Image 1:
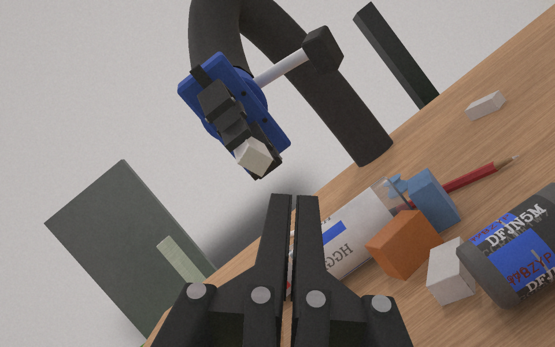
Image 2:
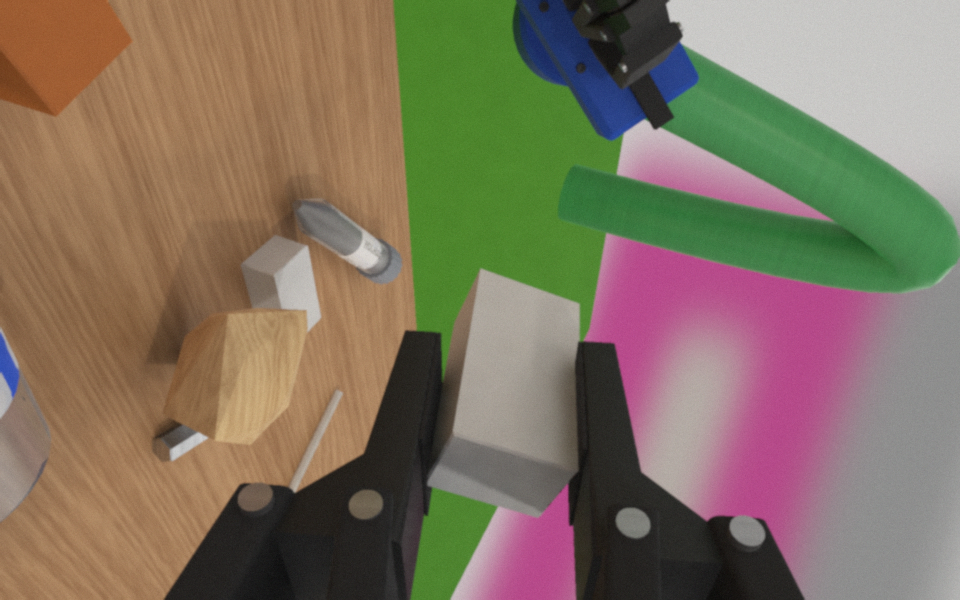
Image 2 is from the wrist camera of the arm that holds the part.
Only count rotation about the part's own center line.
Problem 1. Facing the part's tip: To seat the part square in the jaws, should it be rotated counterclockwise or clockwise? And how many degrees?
clockwise, 19°
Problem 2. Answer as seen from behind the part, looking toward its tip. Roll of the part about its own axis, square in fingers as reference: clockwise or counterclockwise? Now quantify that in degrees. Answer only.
clockwise, 19°
